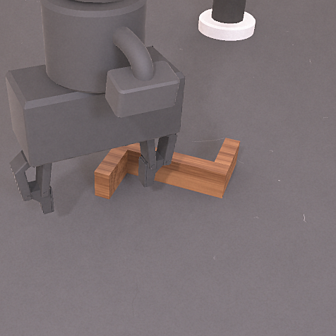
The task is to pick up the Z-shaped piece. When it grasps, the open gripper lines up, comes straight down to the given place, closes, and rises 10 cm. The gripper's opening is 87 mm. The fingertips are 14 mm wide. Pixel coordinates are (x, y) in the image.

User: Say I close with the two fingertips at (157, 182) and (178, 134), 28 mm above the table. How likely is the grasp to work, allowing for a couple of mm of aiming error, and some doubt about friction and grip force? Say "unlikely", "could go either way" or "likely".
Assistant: could go either way
